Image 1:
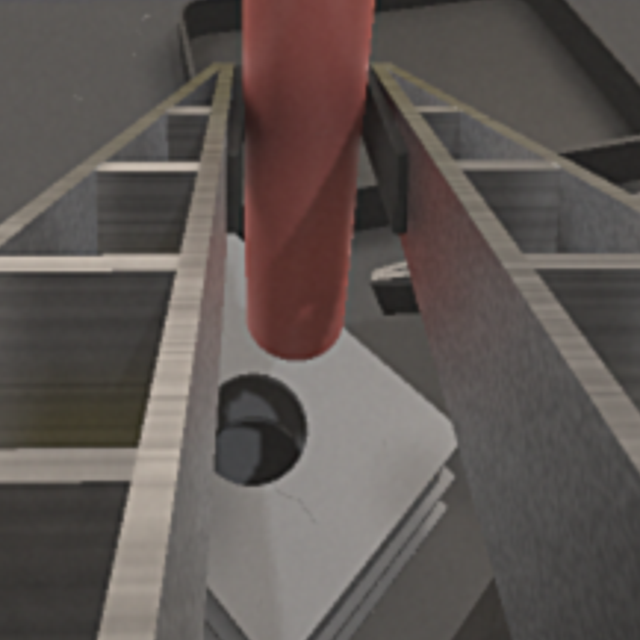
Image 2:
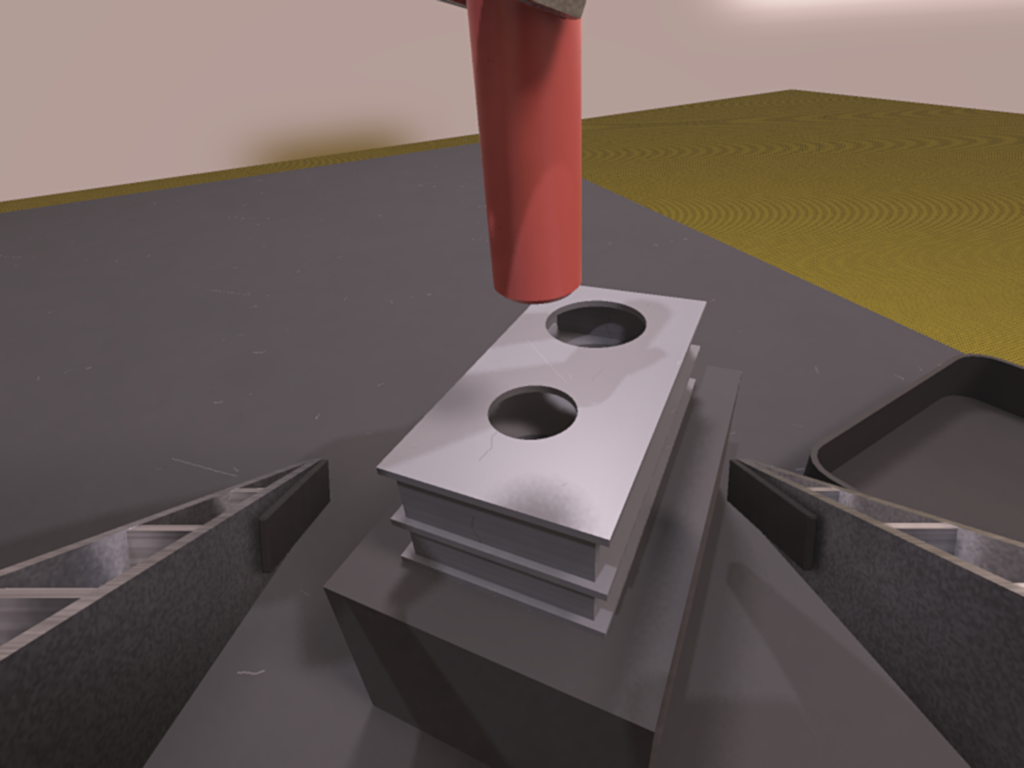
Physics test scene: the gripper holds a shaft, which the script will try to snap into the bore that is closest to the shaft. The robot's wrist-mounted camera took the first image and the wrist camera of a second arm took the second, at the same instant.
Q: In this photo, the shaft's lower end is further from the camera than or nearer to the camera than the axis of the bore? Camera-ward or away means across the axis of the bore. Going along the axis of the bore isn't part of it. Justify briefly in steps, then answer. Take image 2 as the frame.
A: Image 2: tip at (537, 288), bore at (532, 410)
Image 1: tip at (294, 319), bore at (252, 426)
Let g be the gap along the axis, d the offset away from image 2's camera, and s the offset to the right in image 2
s ≈ 2.8 mm
In image 2 it looks 26.4 mm out along the axis: 0.8 g + 0.6 d - 0.01 s = 26.4
In image 1 it looks 8.2 mm across the axis (right is positive): -0.93 d + 0.36 s = 8.2
Solving: g = 38.8 mm, d = -7.7 mm
Answer: nearer
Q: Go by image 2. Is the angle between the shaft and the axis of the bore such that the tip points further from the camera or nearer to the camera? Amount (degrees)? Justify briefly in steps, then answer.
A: If it were straight, the shaft would be seen about 66° from end-on
It's seen about 66° from end-on
Its top leans 66 - 66 = 0°
Answer: 0°
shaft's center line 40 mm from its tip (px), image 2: (527, 78)
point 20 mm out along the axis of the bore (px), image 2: (528, 346)
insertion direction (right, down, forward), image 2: [0.07, 0.83, 0.56]
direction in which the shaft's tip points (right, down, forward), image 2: [0.07, 0.83, 0.56]
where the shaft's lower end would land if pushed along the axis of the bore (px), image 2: (544, 428)
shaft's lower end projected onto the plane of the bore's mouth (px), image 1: (290, 426)
